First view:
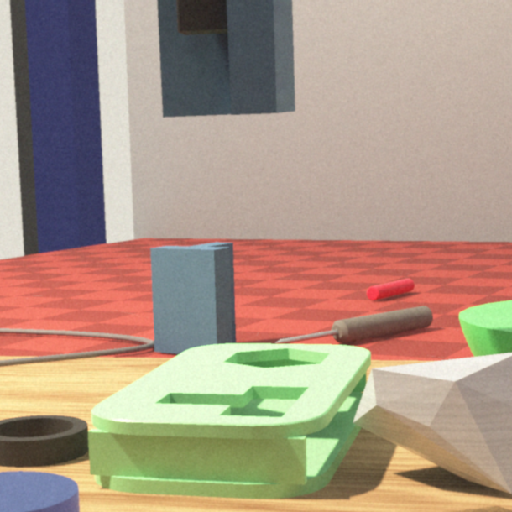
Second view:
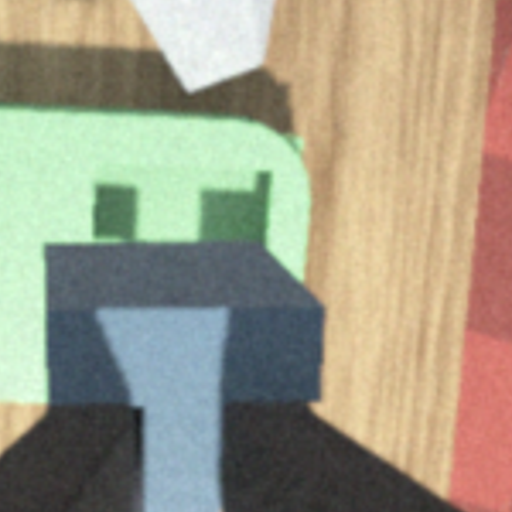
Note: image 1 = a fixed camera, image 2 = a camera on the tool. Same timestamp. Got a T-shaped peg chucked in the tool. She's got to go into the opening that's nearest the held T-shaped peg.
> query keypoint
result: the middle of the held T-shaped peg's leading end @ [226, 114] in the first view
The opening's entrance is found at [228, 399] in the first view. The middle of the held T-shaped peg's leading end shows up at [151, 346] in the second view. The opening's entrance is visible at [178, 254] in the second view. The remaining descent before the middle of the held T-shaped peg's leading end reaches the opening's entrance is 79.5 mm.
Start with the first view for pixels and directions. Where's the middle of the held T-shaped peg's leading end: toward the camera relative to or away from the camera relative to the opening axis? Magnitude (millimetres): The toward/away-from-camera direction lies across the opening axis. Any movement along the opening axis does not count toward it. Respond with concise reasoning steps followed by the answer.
Leading end at [226, 114], opening at [228, 399]
Gap along the axis ≈ 79.5 mm
Pushed straight in, it lands at [234, 392]
Its miss has a component of 7.1 px away from the camera
Scale that way ≈ 0.73 px/mm
Offset = 7.1 / 0.73 = 9.7 mm
=> 9.7 mm away

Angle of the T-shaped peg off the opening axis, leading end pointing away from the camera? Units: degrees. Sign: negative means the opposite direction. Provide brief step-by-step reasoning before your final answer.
If it were straight, the T-shaped peg would be seen about 92° from end-on
It's seen about 89° from end-on
Its back end leans 92 - 89 = 3° toward the camera, so its leading end points away from the camera
=> +3

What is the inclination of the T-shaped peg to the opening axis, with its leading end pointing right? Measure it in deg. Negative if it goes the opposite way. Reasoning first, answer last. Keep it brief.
Leading end at [226, 114]
20 mm back along its center line: [223, 41]
If it were straight, that would be at [223, 41]
The difference has a component of 0.6 px left
At about 3.6 px/mm, that's 0.6 / 3.6 = 0.2 mm
Its back end leans asin(0.2 / 20) = 1° that way, so its leading end points right
=> +1

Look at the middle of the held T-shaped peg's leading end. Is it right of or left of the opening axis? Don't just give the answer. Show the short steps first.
Leading end at [226, 114], opening at [228, 399]
Gap along the axis ≈ 79.5 mm
Pushed straight in, it lands at [234, 392]
Its miss has a component of 6.6 px right
Scale that way ≈ 3.49 px/mm
Offset = 6.6 / 3.49 = 1.9 mm
=> Right

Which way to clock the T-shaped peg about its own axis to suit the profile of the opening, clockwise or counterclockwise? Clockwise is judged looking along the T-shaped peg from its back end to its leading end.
Clockwise

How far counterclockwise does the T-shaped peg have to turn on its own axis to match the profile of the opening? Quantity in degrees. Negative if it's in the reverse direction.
-3
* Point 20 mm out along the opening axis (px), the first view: [226, 329]
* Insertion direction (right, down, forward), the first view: [0.03, 0.99, 0.15]
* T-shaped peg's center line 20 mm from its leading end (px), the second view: [163, 381]
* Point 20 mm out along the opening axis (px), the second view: [185, 272]
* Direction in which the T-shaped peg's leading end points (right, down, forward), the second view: [-0.05, -0.25, 0.97]
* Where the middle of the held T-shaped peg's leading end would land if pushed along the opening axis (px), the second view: [134, 255]

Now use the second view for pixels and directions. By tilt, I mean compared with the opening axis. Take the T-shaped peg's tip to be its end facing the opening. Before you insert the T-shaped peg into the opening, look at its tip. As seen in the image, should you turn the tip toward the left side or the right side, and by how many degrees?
The right side, 2 degrees
